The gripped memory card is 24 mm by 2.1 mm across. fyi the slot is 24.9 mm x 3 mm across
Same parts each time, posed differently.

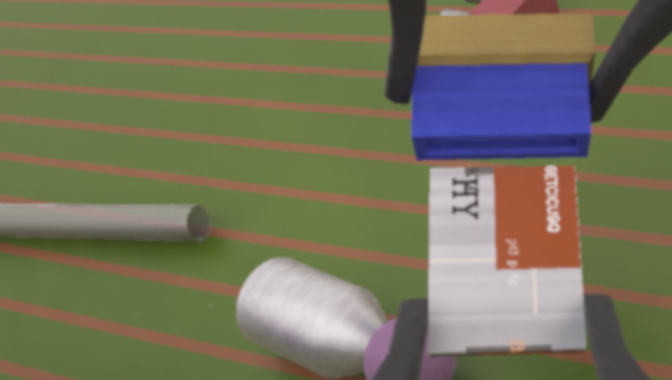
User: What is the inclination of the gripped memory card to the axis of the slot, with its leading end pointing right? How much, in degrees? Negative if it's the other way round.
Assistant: 0.0
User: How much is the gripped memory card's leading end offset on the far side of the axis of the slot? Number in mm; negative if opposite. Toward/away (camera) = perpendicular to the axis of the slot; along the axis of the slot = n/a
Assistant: 0.0
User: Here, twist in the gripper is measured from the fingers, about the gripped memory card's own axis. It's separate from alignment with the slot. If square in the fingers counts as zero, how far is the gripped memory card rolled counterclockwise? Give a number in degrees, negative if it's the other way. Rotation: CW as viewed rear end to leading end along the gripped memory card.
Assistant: 0.0

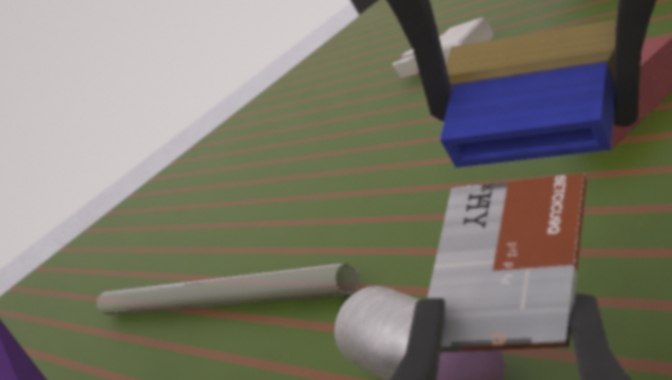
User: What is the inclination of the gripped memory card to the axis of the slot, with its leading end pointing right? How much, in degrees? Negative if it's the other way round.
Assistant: -0.1
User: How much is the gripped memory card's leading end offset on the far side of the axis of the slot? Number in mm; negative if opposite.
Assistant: 0.0
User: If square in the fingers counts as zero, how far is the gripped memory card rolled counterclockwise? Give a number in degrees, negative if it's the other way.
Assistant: 18.1

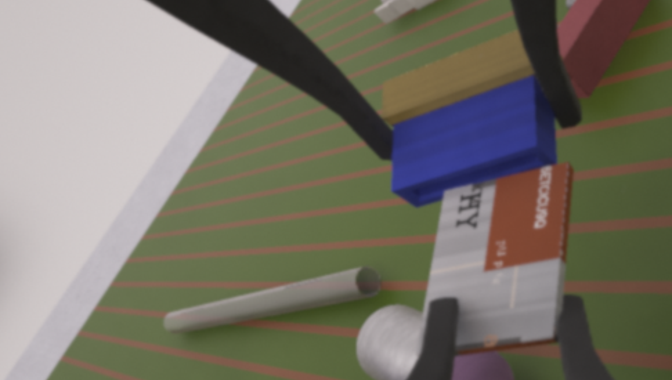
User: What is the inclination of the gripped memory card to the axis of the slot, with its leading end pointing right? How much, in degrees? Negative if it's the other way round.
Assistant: 7.6
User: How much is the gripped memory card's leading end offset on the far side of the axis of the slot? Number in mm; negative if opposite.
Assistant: -4.1
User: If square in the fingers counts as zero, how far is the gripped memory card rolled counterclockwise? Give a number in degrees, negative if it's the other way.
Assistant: 27.9

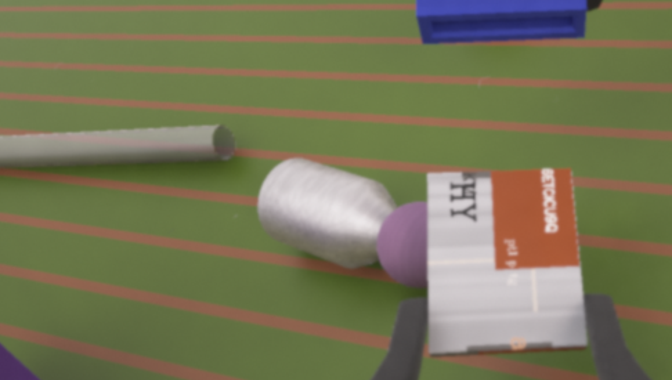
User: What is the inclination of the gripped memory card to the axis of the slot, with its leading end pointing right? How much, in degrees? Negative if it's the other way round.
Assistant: -1.2
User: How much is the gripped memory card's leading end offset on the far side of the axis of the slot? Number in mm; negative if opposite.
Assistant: 2.6
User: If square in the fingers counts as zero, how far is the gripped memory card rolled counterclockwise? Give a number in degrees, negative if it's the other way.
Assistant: 0.0

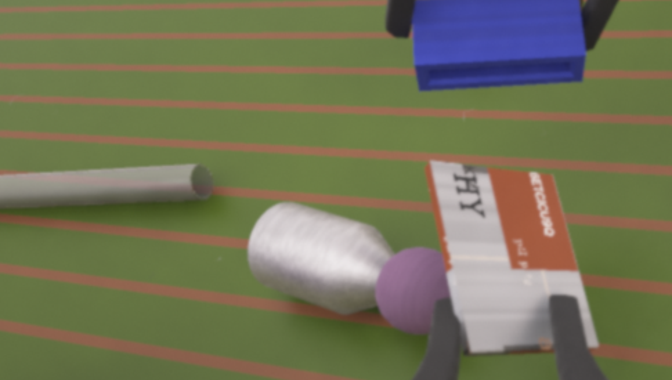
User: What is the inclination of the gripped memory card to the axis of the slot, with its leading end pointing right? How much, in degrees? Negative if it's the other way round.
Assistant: -8.0
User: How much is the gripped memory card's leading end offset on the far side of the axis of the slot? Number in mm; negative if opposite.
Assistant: -1.4
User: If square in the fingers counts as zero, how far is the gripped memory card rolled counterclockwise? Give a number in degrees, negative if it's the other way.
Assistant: -32.0

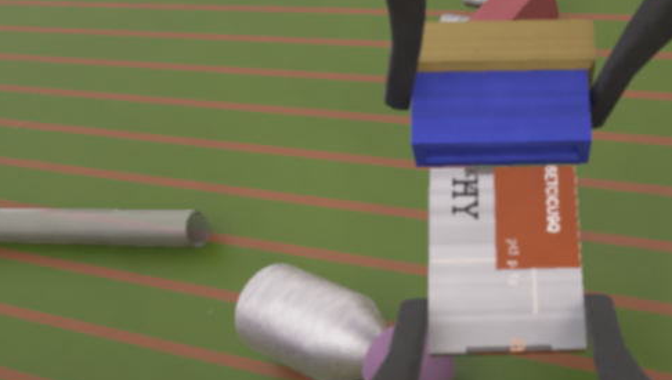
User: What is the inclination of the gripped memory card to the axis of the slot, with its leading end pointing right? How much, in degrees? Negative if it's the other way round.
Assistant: 0.0
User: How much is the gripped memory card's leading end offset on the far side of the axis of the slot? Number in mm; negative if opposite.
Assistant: 0.3
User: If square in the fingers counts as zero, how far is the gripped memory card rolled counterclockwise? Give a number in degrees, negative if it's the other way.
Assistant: 0.0

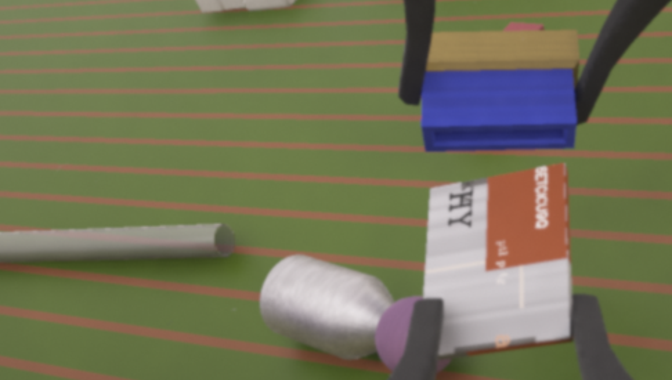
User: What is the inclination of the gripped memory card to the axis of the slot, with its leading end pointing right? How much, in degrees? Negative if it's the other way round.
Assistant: 2.1
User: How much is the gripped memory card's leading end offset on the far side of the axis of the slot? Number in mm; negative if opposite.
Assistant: -12.3
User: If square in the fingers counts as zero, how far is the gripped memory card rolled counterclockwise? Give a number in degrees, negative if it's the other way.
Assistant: 18.1

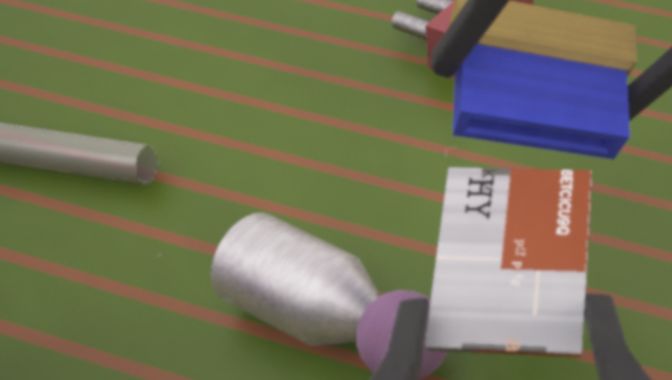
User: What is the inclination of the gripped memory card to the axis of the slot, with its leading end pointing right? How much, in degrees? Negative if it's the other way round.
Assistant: 4.4
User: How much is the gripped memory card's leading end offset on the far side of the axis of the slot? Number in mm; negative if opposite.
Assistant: -1.0
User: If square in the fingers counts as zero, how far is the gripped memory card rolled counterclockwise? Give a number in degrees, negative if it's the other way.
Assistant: 6.3
